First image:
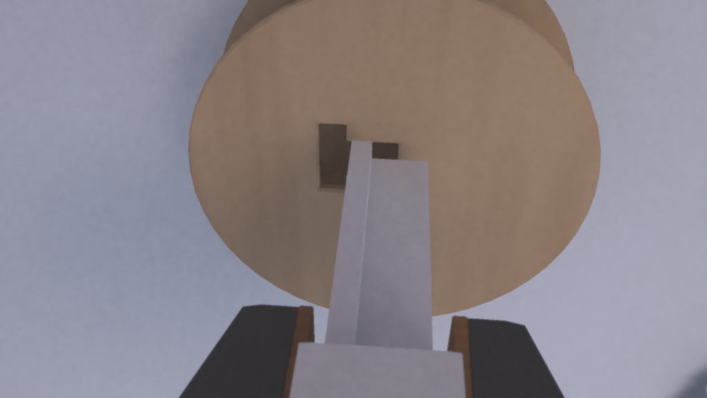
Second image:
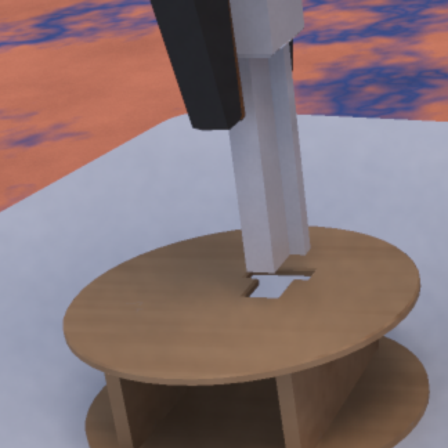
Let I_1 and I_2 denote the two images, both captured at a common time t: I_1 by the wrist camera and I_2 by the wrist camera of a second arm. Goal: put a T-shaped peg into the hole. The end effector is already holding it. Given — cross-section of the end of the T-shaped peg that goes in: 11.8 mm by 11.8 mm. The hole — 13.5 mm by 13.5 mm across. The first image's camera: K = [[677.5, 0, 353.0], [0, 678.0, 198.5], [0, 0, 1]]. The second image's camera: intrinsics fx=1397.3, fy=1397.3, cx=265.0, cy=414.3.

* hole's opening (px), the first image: (357, 160)
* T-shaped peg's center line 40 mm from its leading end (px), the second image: (246, 52)
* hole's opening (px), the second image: (271, 282)
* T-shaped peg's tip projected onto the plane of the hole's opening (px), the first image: (390, 148)
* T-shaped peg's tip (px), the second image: (271, 259)
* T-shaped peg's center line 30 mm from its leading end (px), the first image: (381, 315)
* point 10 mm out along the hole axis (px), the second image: (265, 234)
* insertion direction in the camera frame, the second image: [0.13, 0.87, 0.47]
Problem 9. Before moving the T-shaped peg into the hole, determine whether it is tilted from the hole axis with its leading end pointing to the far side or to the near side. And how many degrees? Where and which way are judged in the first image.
far side, 1°
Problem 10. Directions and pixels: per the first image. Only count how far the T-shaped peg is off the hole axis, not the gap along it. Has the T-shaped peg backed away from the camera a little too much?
No
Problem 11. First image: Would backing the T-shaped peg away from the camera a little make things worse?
No
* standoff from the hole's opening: 7.2 mm
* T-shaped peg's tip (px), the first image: (388, 174)
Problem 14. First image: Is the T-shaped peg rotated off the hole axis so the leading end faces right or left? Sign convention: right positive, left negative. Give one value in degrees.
0
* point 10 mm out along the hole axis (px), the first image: (353, 197)
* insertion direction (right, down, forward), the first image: [0.08, -0.63, 0.78]
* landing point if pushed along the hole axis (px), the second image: (276, 293)
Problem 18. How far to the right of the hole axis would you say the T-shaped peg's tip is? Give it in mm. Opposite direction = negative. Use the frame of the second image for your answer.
+0.5
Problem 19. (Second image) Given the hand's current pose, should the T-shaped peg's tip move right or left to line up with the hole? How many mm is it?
left, 0.5 mm
